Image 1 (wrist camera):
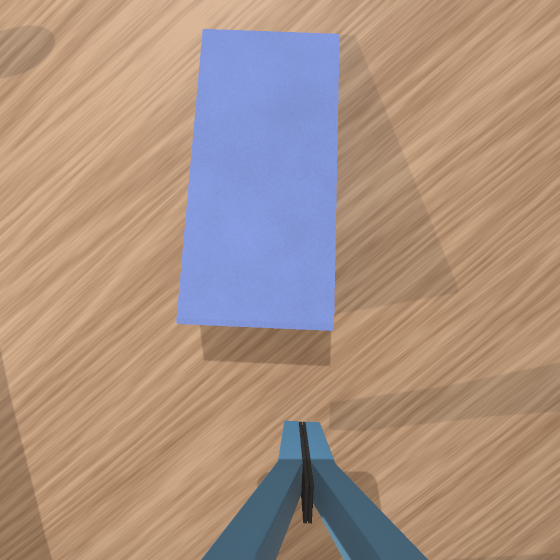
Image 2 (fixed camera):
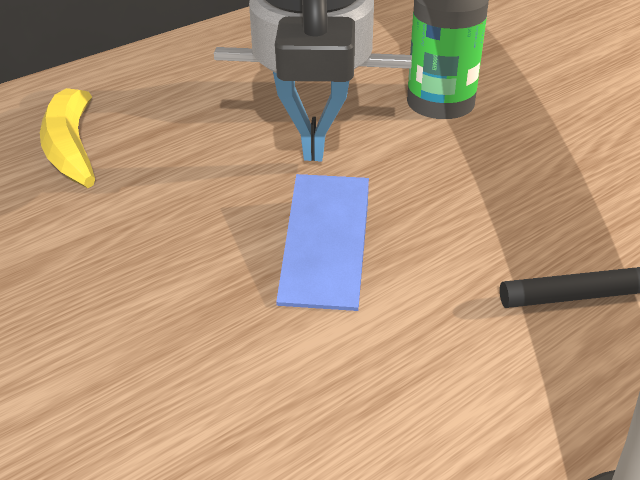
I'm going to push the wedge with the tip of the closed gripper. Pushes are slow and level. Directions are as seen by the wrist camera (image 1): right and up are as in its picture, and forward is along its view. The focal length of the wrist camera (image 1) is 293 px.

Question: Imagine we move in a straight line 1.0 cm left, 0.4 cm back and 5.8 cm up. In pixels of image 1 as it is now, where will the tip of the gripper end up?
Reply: (275, 282)

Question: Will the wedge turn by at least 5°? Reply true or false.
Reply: false
